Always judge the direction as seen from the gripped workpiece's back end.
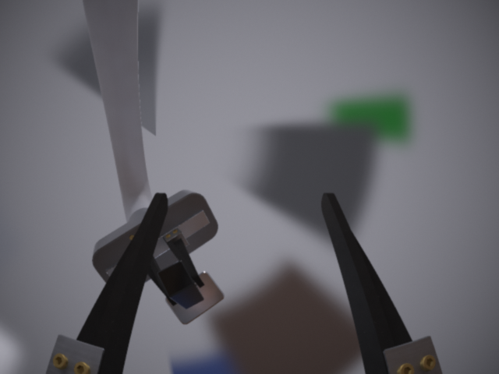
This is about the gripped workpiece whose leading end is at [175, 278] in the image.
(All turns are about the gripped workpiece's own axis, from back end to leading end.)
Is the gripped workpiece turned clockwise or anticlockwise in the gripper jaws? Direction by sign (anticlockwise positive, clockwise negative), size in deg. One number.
6
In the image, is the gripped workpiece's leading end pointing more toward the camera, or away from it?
toward
